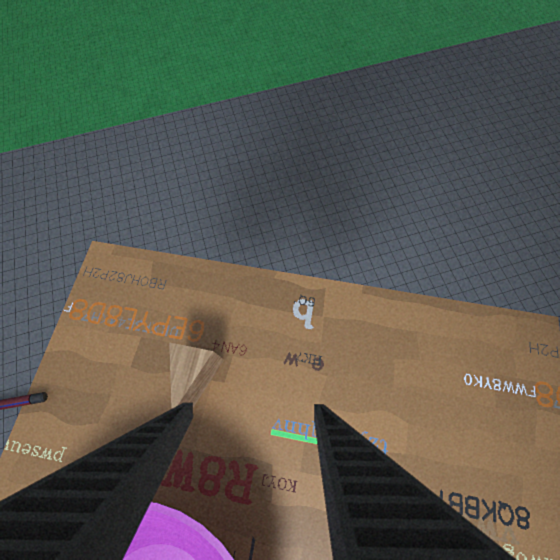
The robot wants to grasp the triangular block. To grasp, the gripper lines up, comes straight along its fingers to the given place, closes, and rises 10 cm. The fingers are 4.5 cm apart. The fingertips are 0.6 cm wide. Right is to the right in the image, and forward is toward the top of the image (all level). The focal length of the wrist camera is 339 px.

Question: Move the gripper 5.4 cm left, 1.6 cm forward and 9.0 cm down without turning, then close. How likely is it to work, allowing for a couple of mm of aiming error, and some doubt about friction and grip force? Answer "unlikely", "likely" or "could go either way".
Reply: unlikely

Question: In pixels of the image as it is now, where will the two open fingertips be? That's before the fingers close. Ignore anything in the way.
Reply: (147, 383) and (217, 384)

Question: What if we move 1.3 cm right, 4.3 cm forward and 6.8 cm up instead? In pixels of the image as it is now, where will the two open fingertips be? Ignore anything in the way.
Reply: (190, 212) and (386, 212)

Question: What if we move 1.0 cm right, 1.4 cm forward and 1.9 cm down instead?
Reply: (229, 376) and (331, 377)

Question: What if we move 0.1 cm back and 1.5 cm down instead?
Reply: (202, 413) and (311, 414)

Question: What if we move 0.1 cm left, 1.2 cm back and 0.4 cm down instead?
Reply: (191, 444) and (312, 446)

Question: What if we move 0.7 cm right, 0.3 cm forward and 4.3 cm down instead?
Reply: (229, 402) and (320, 403)

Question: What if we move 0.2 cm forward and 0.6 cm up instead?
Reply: (189, 404) and (314, 406)

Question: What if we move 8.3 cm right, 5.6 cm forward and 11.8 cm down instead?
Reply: (350, 329) and (411, 330)

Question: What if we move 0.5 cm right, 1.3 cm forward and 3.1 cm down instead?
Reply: (223, 380) and (319, 381)
